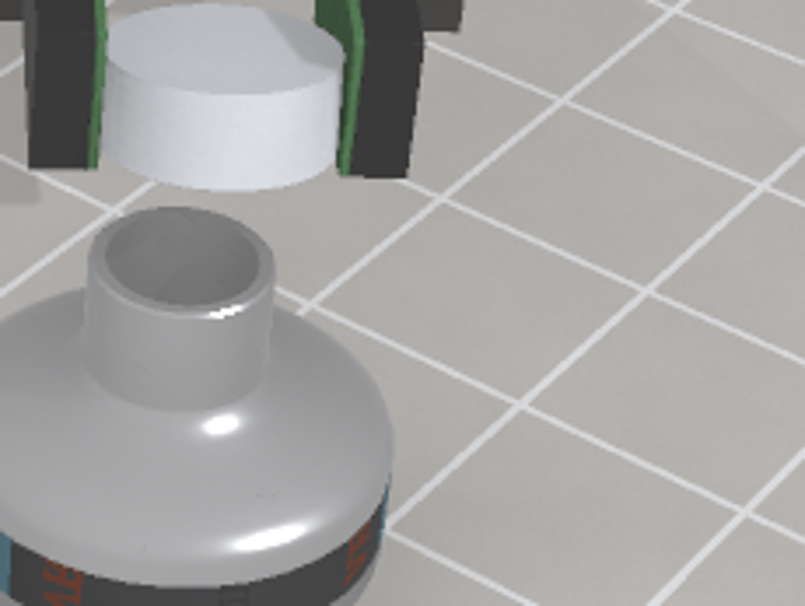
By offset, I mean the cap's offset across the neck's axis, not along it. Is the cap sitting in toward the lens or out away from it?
out

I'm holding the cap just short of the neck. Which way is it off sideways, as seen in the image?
Right.

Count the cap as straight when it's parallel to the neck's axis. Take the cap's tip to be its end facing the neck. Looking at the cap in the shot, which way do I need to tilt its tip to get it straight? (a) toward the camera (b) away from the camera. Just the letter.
b
